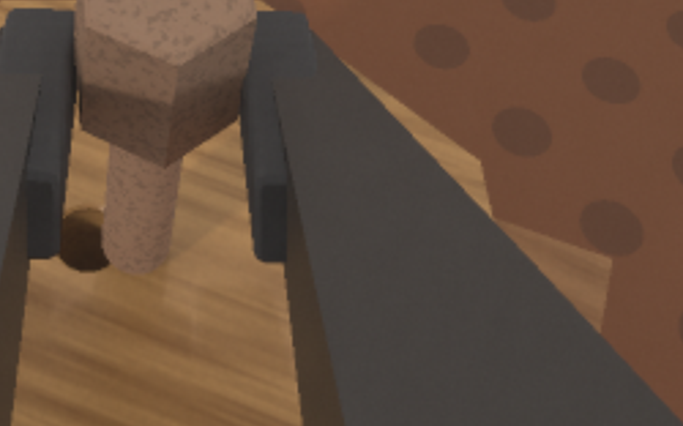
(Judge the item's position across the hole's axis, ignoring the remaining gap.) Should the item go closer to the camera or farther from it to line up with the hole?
Farther
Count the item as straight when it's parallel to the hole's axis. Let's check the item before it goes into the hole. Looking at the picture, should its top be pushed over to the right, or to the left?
Left
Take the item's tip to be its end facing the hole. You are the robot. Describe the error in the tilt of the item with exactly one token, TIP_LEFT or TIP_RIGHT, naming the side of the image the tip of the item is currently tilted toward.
TIP_LEFT
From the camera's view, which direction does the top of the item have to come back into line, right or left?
Left
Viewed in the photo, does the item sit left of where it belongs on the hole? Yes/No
No
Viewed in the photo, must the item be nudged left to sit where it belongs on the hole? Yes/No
Yes
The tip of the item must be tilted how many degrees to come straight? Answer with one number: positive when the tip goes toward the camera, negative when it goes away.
+8°
